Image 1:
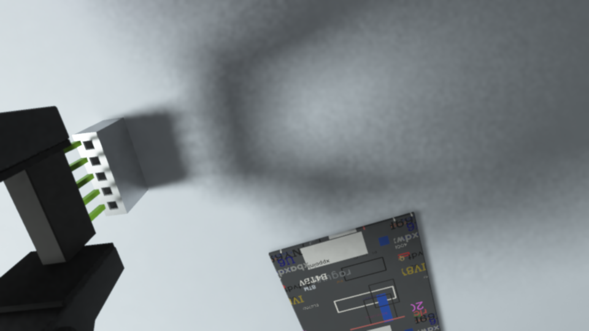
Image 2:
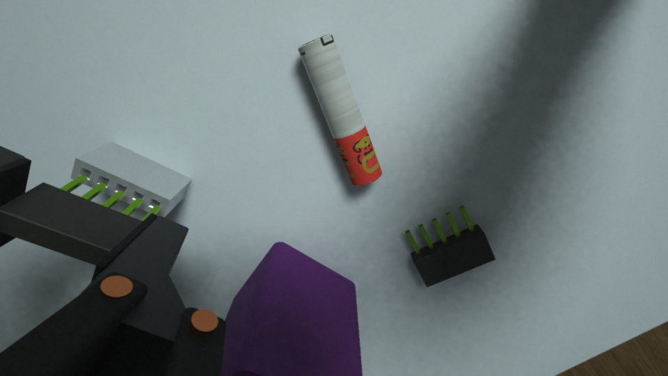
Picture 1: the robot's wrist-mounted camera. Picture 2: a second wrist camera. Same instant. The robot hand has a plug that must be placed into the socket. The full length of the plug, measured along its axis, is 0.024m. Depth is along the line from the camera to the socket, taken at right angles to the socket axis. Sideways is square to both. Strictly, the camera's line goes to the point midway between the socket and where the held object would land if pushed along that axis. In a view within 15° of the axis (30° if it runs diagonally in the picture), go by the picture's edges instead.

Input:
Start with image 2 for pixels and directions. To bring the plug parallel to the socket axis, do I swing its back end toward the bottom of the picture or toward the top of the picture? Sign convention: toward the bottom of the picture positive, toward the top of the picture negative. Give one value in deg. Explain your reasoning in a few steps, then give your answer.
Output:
Leading end at (121, 193)
20 mm back along its center line: (74, 233)
If it were straight, that would be at (70, 229)
The difference has a component of 5.8 px toward the bottom of the picture
At about 4.7 px/mm, that's 5.8 / 4.7 = 1.2 mm
Its back end leans asin(1.2 / 20) = 3° that way, so its leading end points toward the top of the picture
So: -3
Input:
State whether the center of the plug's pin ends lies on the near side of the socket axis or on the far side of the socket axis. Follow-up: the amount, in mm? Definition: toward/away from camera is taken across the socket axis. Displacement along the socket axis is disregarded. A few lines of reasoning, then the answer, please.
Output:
Image 2: leading end at (121, 193), socket at (120, 189)
Image 1: leading end at (91, 175), socket at (101, 176)
Let g be the gap along the axis, d the offset away from image 2's camera, and s the offset downward in image 2
s ≈ 1.0 mm
In image 2 it looks 0.5 mm out along the axis: 0.64 g + 0.77 d - 0.01 s = 0.5
In image 1 it looks 1.7 mm out along the axis: 0.62 g - 0.42 d - 0.66 s = 1.7
Solving: g = 2.7 mm, d = -1.6 mm
So: Near side, 1.6 mm
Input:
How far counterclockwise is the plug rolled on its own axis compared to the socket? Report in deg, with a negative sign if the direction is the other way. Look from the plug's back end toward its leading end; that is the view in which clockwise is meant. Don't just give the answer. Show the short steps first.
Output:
Across its leading end, its midline runs from (81, 176) to (160, 208)
Matched to the socket, that would run from (81, 176) to (160, 208)
So it's rolled about 0°
So: 0
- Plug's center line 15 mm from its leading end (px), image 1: (58, 198)
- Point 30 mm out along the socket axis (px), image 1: (27, 234)
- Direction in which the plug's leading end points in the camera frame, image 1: [-0.04, -0.34, 0.94]
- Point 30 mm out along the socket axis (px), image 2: (36, 247)
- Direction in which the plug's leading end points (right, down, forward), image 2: [-0.02, -0.45, 0.89]
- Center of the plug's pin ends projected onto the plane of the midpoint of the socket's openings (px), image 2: (127, 189)
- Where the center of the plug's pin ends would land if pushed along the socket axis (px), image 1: (96, 172)
